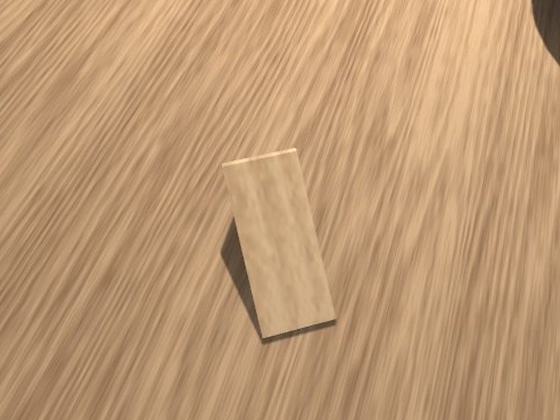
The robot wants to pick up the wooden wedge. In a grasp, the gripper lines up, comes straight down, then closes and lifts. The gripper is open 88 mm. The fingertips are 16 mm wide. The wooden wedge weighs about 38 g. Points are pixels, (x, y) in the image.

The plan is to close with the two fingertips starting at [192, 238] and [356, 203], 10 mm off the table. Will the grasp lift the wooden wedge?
Yes.
